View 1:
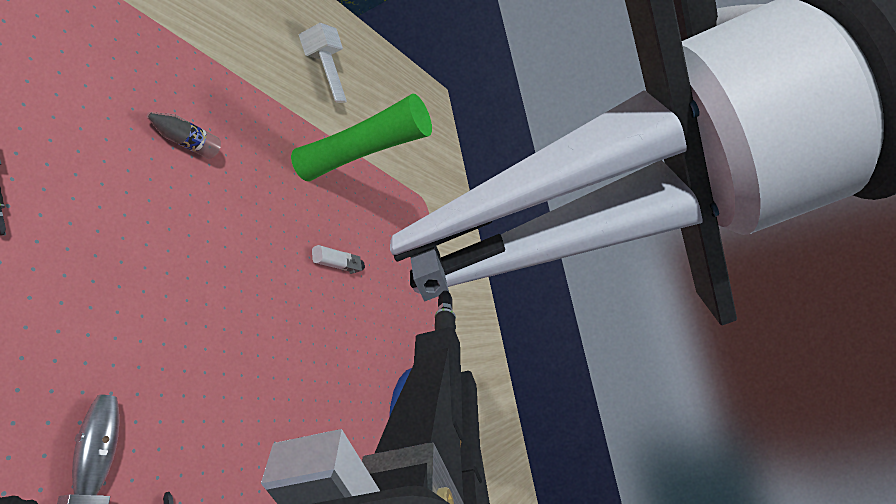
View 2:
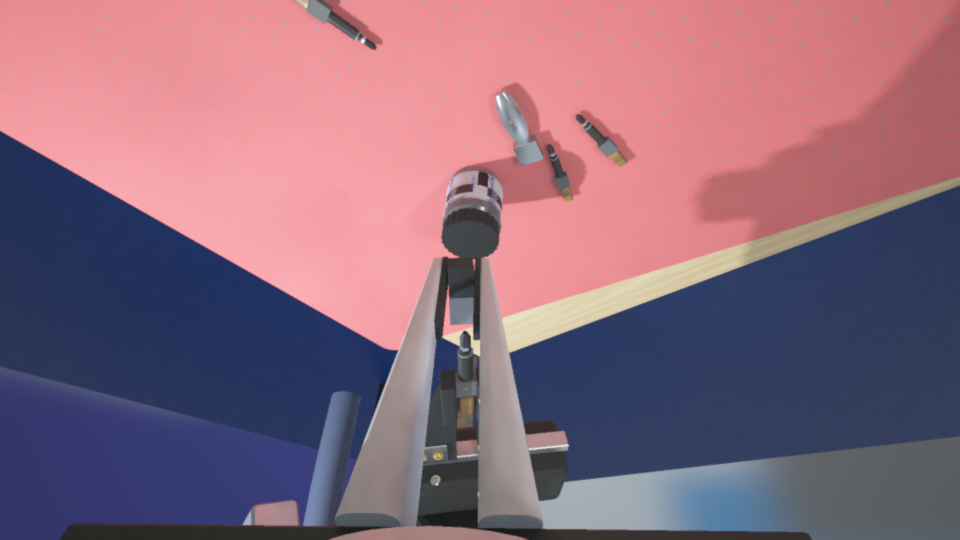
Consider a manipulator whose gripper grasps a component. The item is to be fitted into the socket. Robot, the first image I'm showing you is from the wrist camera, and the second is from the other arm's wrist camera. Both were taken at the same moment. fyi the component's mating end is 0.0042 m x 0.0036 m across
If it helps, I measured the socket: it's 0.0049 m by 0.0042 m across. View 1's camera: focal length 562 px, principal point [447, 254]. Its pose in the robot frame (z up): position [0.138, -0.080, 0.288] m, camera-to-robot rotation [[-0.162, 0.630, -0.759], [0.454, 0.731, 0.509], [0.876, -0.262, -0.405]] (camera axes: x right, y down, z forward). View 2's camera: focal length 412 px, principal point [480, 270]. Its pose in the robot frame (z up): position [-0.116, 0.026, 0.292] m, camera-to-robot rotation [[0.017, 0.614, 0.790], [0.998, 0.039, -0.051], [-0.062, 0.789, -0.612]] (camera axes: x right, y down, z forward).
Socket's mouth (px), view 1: [431, 286]
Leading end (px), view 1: [445, 292]
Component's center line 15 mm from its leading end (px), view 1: [445, 326]
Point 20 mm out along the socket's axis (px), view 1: [439, 326]
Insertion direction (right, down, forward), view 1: [-0.13, -0.51, 0.85]
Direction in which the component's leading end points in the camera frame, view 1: [0.00, -0.56, 0.83]
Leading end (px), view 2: [465, 332]
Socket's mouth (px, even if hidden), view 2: [461, 317]
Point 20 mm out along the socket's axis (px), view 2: [462, 356]
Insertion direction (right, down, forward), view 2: [0.00, -0.84, -0.54]
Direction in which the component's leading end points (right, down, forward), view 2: [0.01, -0.75, -0.66]
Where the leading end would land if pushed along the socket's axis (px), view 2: [464, 323]
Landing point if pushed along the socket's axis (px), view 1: [443, 284]

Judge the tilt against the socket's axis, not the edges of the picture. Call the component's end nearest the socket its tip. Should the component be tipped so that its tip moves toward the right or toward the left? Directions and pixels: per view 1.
Its tip should move toward the left.

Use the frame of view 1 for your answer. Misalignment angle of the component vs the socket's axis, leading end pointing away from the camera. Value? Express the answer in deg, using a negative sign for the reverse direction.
-2
